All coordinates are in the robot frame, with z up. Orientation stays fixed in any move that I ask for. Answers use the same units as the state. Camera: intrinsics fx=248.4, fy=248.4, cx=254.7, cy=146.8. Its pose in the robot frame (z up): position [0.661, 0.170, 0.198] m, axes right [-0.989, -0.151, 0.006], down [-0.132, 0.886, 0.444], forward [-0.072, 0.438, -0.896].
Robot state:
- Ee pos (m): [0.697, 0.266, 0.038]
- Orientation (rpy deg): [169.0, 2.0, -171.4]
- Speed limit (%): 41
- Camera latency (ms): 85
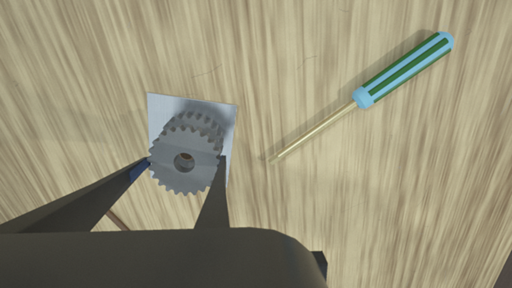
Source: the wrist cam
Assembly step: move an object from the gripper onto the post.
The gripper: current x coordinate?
0.697
